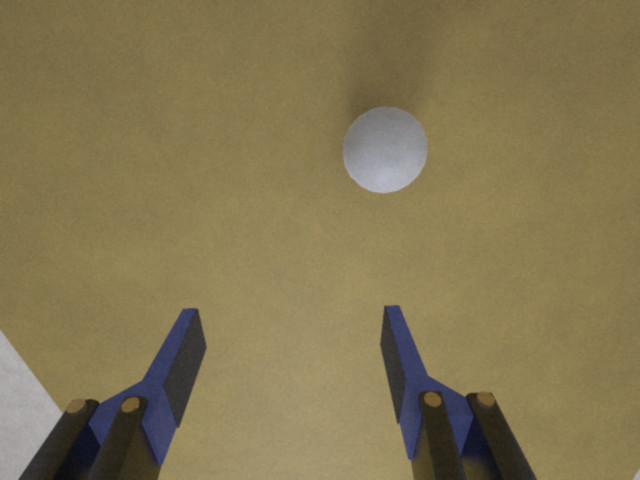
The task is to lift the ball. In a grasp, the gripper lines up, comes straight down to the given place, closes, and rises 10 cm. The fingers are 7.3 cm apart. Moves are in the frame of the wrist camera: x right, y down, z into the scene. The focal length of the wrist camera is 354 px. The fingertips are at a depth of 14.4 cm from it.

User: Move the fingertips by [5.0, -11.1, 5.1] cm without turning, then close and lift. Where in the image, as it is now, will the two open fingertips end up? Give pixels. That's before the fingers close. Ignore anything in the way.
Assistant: [324, 104] and [457, 103]

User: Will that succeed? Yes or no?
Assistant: No

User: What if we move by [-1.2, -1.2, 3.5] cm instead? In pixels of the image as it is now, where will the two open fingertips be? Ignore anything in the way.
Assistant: [202, 286] and [346, 284]

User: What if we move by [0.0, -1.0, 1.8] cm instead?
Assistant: [216, 297] and [374, 295]

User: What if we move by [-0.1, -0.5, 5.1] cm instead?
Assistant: [230, 296] and [363, 294]
